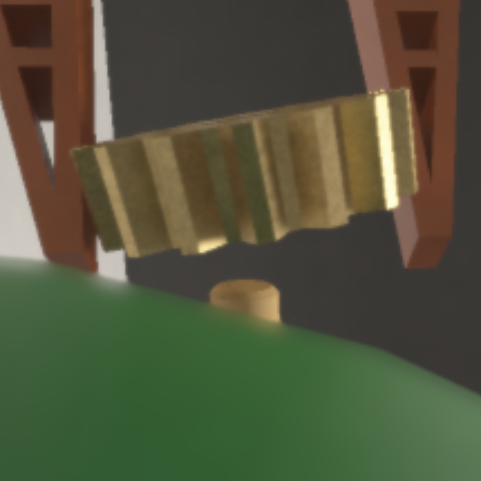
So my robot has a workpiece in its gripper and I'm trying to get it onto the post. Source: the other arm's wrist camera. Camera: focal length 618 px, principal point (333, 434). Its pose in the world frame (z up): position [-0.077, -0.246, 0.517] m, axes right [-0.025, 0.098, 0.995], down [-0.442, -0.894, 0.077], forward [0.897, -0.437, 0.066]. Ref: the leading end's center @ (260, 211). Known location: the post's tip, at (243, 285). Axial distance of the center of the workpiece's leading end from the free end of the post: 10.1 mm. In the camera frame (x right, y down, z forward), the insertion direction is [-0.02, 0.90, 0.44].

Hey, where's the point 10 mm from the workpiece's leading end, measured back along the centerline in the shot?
(243, 128)
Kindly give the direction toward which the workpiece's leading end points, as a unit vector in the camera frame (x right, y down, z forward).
[0.16, 0.86, 0.49]
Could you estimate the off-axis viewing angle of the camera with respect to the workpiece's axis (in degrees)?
81°
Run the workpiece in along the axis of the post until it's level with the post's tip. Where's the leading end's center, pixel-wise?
(262, 287)
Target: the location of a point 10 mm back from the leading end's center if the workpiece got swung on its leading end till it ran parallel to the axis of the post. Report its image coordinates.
(257, 127)
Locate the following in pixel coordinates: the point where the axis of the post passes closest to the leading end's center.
(240, 210)
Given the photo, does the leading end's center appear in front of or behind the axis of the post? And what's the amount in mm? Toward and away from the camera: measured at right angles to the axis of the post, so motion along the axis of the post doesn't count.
In front, 1 mm
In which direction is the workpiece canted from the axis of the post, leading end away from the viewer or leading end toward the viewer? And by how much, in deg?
Away, 2°
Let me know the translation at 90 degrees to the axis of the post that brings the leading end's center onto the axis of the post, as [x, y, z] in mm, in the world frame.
[0.9, -0.2, -2.7]
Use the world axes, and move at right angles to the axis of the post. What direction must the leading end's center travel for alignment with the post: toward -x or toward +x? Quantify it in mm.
+x, 1 mm
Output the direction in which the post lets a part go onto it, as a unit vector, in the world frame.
[0.00, -1.00, 0.08]
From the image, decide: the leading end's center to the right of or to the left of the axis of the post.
Right
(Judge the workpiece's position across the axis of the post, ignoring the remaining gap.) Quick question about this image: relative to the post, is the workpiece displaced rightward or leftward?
It's displaced rightward.
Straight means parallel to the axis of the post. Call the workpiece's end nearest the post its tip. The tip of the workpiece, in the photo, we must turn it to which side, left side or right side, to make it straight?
left
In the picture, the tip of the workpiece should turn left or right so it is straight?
left
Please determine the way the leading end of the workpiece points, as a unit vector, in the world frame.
[0.05, -0.97, 0.25]
